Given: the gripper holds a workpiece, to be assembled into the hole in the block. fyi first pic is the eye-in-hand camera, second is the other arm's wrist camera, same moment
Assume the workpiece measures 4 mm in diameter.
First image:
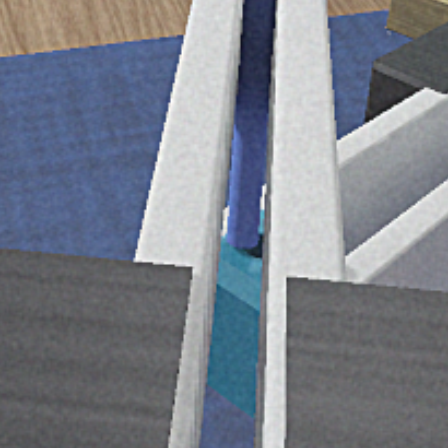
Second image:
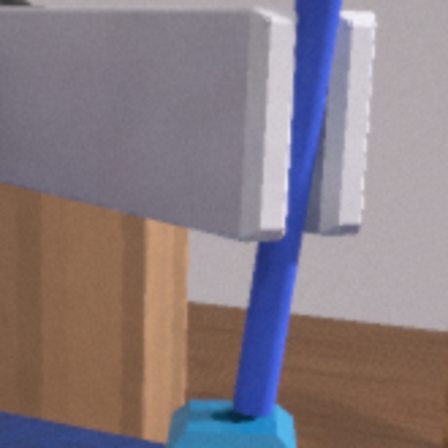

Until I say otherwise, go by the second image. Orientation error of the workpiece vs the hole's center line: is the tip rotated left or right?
Left
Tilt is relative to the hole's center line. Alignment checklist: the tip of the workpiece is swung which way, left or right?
left
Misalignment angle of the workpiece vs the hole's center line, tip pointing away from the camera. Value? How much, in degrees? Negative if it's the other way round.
8.1
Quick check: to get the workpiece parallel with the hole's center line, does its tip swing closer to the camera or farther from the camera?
Closer
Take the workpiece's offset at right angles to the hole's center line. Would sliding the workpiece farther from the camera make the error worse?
Yes
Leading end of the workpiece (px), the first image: [242, 240]
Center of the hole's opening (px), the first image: [261, 245]
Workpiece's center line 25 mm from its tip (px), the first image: [256, 46]
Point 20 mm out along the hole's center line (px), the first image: [272, 104]
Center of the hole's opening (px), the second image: [232, 415]
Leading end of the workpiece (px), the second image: [252, 407]
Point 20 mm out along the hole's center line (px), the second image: [240, 208]
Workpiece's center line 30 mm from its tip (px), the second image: [302, 99]
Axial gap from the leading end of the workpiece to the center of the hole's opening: 0.5 mm
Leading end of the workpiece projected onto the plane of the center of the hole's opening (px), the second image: [252, 412]
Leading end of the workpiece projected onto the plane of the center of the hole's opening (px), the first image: [241, 243]
